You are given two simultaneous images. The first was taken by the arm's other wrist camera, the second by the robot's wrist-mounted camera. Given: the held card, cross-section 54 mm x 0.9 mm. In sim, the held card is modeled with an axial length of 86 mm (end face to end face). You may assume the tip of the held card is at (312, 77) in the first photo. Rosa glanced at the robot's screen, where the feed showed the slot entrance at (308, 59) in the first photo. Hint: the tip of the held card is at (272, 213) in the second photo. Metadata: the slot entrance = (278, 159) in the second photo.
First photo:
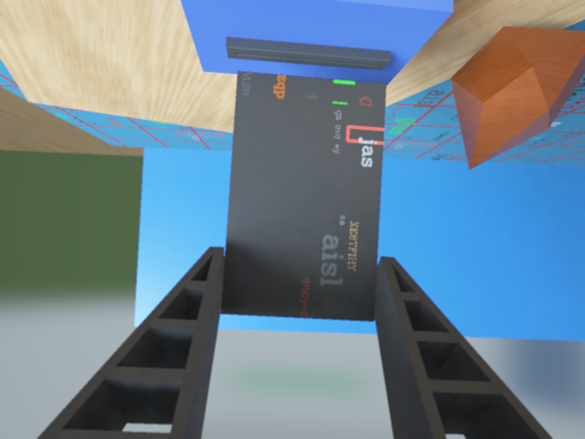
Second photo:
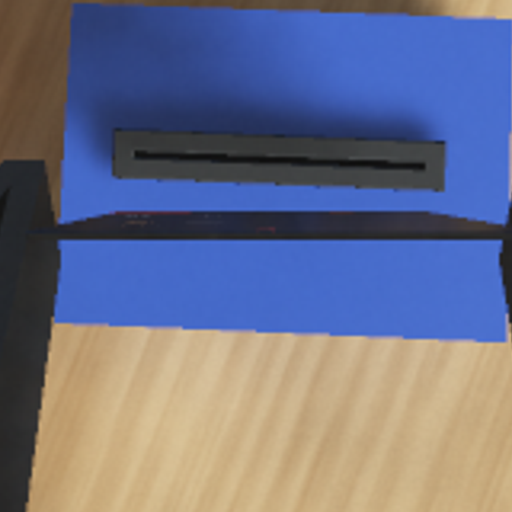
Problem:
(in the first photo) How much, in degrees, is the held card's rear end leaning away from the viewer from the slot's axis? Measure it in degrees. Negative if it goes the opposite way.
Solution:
-0.1
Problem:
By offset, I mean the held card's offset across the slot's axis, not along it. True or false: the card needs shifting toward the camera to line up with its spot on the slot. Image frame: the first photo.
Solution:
False
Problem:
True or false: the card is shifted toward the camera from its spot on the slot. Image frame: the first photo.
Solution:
True
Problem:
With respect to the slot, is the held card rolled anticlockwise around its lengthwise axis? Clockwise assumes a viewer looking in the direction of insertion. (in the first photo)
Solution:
Yes
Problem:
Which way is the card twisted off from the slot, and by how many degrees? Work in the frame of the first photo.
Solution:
Counterclockwise, 2.3°
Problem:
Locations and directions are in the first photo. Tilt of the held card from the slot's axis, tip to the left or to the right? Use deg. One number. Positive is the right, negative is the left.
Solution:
1.3
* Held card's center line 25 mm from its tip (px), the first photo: (308, 146)
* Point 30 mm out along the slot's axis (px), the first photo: (305, 136)
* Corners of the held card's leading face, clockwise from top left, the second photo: (128, 211), (417, 211), (417, 216), (128, 216)
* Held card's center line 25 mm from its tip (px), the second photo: (275, 217)
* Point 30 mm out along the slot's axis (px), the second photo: (278, 156)
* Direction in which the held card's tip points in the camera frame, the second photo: [0.00, 0.10, 0.99]
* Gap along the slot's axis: 10.8 mm
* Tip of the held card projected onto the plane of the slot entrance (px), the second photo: (273, 211)
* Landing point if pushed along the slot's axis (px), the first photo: (313, 47)
